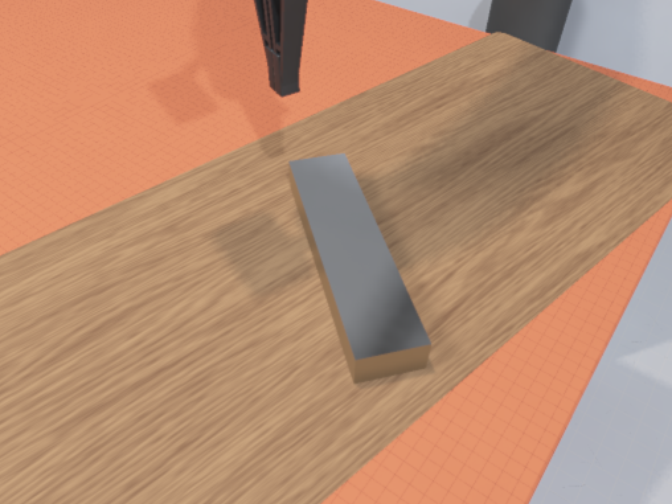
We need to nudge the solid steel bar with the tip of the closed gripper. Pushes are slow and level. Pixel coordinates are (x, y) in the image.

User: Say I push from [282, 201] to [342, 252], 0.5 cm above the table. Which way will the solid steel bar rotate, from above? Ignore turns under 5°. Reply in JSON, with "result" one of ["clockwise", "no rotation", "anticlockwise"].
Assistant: {"result": "clockwise"}
